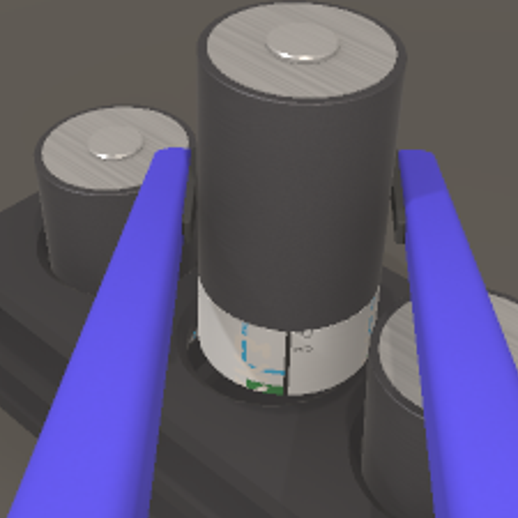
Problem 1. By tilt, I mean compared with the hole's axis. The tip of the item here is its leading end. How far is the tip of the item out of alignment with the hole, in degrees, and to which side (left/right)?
2 degrees, left
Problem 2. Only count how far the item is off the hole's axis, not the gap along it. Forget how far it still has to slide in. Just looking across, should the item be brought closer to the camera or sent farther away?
farther away
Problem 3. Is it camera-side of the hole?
Yes.
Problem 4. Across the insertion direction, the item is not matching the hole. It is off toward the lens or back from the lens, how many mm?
Toward the lens, 6.3 mm.
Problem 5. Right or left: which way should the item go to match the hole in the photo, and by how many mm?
Left, 2.6 mm
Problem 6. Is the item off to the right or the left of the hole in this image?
The right
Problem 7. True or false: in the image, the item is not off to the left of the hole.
True
